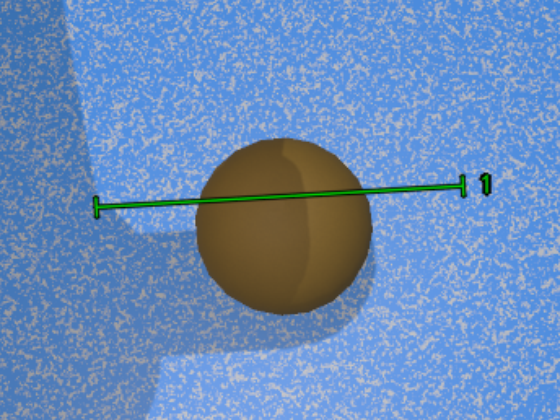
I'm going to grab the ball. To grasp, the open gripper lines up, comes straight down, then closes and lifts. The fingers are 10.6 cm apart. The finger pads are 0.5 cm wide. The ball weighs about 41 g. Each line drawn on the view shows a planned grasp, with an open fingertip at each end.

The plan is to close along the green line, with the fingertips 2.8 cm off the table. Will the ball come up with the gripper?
Yes
